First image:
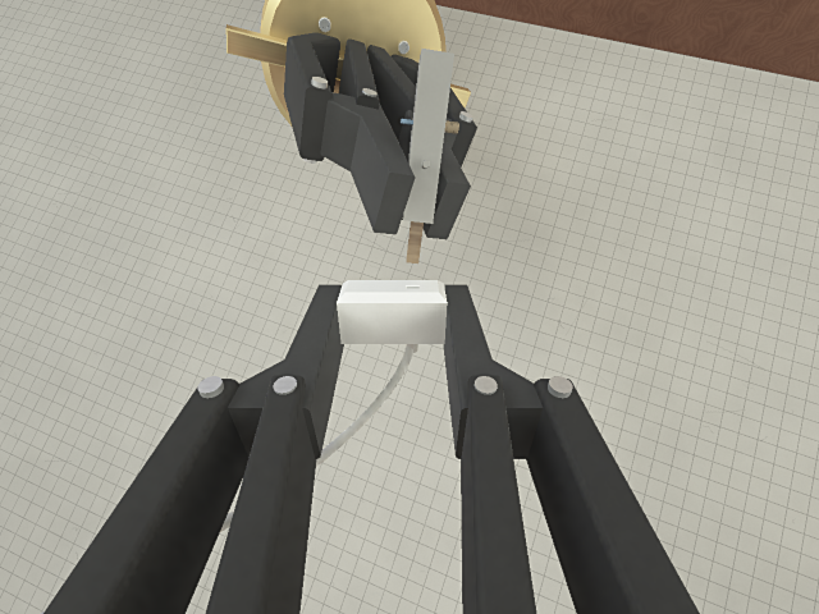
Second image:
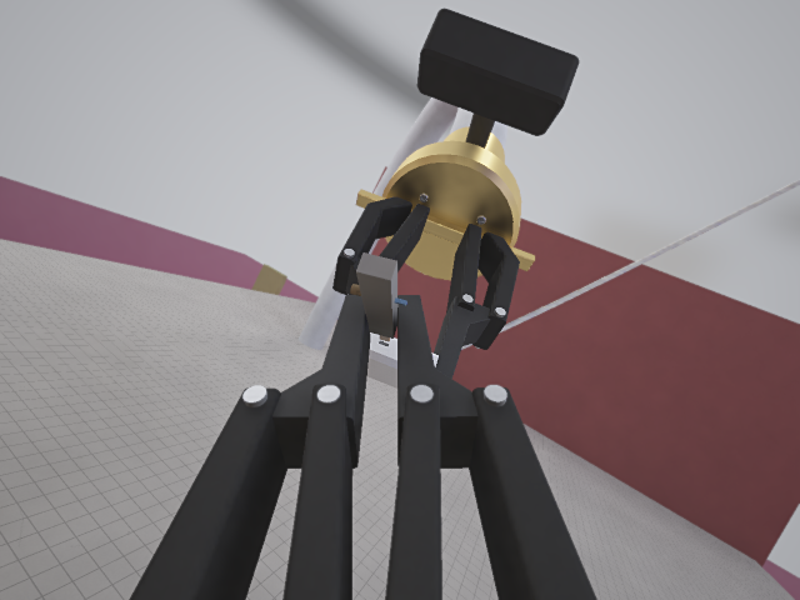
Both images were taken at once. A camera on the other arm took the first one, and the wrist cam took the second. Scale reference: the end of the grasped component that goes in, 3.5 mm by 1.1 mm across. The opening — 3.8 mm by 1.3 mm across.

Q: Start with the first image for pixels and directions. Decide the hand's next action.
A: Swing the grasped component's tail end 6 deg to the left and 17 deg toward the viewer, pivoting on its tip. Roll it 4 deg clockwise, as seen from its tail end. Move the grasped component 2 mm toward the viewer. Then push it straight in.

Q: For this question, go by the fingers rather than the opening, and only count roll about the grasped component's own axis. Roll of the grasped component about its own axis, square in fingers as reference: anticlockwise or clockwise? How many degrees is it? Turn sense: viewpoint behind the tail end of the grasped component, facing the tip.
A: Can't tell exactly from this view: probably between 24 deg clockwise and 12 deg anticlockwise. A closer look or another angle would help.

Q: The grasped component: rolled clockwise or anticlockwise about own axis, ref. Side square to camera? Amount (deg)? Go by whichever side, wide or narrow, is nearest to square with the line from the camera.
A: Unclear from this view: probably between 34 deg clockwise and 14 deg anticlockwise. A closer look or another angle would help.
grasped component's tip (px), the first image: [412, 263]
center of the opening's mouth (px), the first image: [412, 287]
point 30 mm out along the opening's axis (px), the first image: [413, 177]
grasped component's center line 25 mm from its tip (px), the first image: [423, 169]
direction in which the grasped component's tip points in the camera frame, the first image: [-0.12, 0.97, 0.23]
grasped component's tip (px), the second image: [385, 339]
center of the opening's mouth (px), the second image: [383, 343]
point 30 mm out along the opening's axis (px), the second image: [400, 293]
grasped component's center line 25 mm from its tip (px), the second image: [381, 312]
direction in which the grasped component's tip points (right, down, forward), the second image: [0.00, 0.41, 0.91]
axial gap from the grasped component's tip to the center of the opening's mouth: 6 mm
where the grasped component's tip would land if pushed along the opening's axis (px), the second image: [381, 348]
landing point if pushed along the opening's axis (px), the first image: [412, 283]
